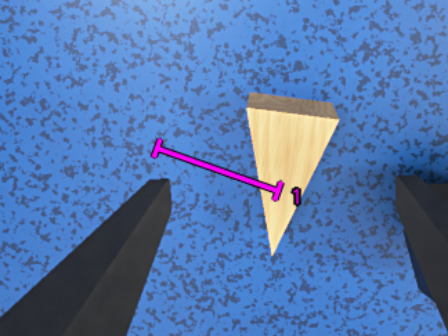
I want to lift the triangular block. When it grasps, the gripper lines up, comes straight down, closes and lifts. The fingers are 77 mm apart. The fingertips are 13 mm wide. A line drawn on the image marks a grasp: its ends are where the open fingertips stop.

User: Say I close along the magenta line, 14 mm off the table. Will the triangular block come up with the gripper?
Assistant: No.
